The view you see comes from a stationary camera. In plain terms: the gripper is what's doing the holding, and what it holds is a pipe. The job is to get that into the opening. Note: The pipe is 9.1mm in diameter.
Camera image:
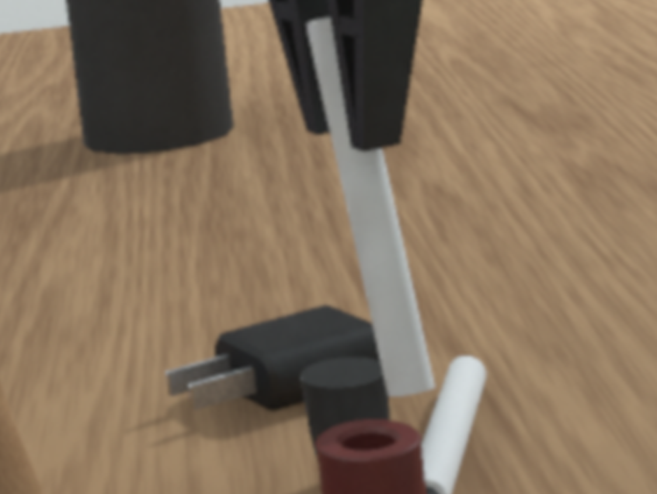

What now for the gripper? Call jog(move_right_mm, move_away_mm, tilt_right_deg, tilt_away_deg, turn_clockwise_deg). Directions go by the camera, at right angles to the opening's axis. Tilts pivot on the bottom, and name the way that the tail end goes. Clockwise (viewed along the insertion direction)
jog(-9.1, -17.0, 7, -12, 0)
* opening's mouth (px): (368, 438)
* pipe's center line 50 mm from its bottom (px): (355, 139)
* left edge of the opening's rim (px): (341, 440)
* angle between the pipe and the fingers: 15 deg
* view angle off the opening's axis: 68 deg
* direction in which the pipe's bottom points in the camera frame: [0.21, 0.98, -0.08]
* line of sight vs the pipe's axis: 82 deg
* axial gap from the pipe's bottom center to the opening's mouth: 2.2 mm
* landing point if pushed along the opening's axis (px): (412, 401)
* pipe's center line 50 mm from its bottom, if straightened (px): (386, 140)
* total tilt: 14 deg
